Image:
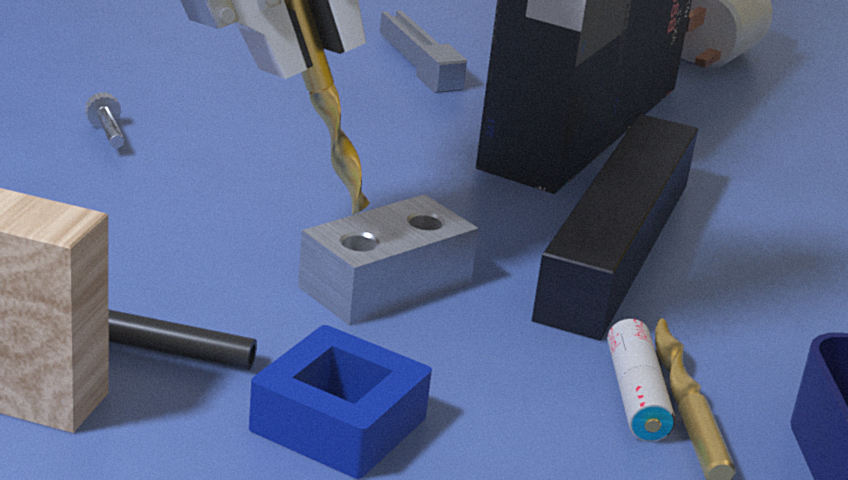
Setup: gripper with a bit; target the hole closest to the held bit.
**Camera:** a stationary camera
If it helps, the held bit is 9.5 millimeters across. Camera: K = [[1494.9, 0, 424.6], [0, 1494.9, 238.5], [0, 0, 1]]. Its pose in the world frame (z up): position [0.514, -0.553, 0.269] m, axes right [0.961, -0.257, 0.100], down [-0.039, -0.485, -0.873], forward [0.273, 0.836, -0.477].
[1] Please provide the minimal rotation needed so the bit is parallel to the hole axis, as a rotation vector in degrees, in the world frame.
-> [9, 20, 0]
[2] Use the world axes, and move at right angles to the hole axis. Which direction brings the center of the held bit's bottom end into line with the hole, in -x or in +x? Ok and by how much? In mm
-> 0.9 mm +x
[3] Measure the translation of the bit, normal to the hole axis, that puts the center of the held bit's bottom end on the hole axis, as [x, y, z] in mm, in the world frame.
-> [0.9, 0.7, 0.0]
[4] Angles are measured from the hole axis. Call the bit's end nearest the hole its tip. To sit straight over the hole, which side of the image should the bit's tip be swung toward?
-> Left
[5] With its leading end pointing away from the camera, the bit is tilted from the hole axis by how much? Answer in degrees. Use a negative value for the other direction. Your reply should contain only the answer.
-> -4
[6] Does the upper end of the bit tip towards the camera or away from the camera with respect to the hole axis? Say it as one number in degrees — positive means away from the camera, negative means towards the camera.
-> 4
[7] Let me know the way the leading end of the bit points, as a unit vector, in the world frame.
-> [0.34, -0.15, -0.93]
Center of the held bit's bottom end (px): [360, 207]
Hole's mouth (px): [359, 241]
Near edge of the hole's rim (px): [359, 250]
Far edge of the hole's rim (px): [360, 233]
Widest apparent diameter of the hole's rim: 35 px
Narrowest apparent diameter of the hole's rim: 17 px
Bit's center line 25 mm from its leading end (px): [338, 141]
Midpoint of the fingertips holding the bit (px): [312, 55]
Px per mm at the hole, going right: 2.9
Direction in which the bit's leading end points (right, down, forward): [0.27, 0.87, 0.41]
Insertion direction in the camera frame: [-0.10, 0.87, 0.48]
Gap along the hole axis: 13.5 mm
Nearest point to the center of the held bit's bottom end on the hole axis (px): [362, 206]
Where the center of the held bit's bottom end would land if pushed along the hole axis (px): [357, 242]
